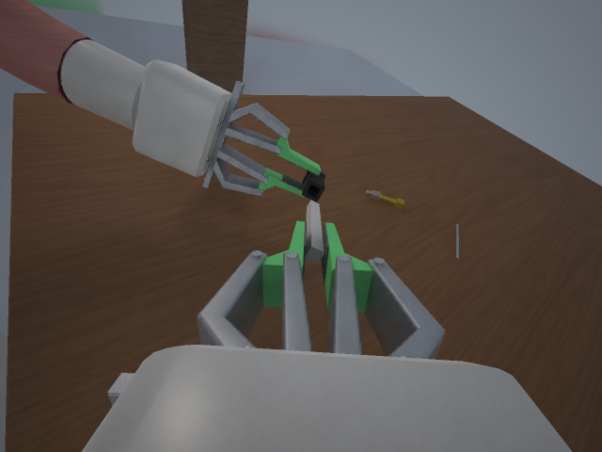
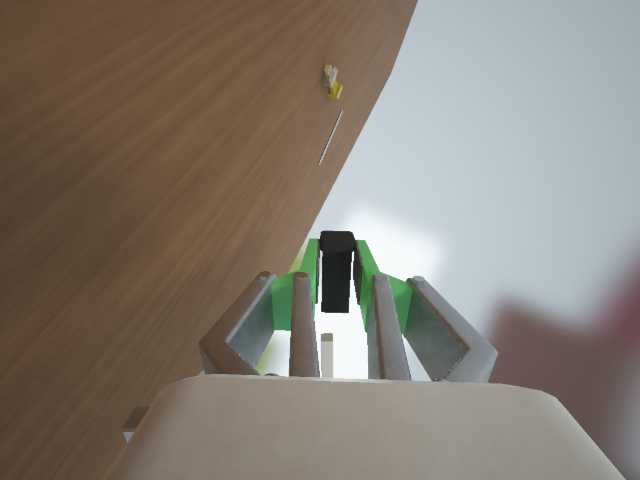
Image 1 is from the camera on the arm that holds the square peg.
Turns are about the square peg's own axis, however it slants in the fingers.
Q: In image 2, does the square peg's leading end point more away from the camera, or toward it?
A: Toward

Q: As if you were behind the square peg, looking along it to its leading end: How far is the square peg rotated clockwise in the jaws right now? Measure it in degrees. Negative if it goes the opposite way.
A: +25.0

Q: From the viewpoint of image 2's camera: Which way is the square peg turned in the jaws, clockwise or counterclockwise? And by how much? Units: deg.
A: Counterclockwise, 25.0 deg

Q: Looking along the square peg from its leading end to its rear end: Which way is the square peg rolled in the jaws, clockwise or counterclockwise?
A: Counterclockwise
